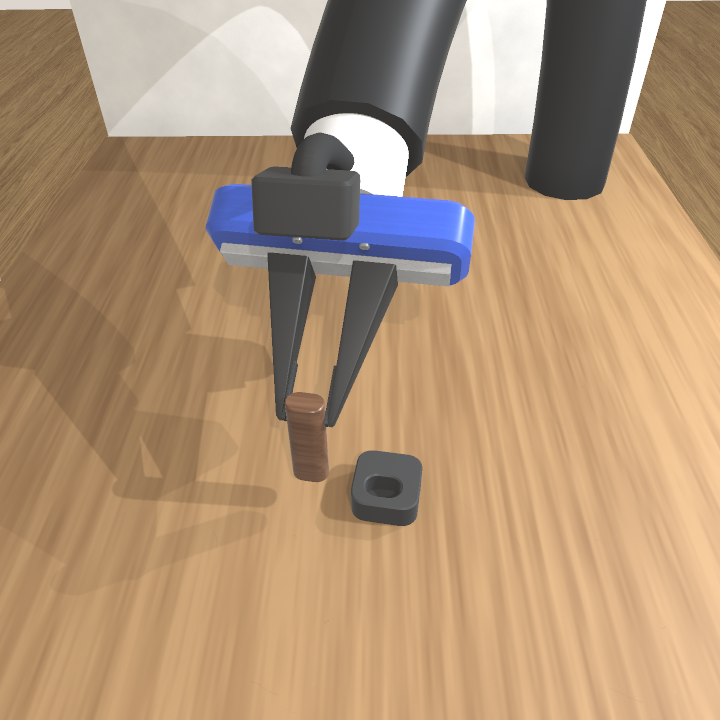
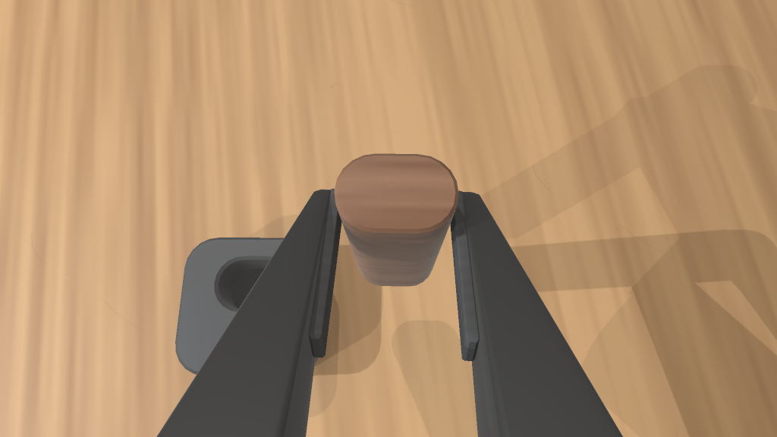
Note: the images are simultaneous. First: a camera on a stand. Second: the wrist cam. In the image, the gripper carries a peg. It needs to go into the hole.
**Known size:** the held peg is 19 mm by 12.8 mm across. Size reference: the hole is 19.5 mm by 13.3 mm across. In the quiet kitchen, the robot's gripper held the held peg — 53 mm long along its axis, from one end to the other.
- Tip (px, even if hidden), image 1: (311, 472)
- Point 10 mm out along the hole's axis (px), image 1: (383, 474)
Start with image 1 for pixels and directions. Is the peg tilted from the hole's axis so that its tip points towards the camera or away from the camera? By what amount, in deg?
Towards, 1 degree
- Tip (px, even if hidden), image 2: (395, 261)
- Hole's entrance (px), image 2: (253, 283)
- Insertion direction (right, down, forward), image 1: [0.02, 0.74, 0.68]
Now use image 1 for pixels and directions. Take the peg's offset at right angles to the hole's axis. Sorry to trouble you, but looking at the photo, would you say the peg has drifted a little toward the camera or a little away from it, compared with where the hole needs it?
away
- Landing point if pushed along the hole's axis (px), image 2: (395, 268)
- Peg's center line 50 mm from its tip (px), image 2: (396, 198)
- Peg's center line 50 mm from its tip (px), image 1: (305, 406)
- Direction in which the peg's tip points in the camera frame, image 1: [0.01, 0.75, 0.67]
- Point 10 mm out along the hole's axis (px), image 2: (243, 276)
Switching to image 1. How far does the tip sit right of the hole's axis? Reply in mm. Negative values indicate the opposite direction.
-38
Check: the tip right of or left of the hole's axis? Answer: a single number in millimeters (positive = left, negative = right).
+38
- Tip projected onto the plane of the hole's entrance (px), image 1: (312, 482)
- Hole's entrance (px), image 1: (383, 485)
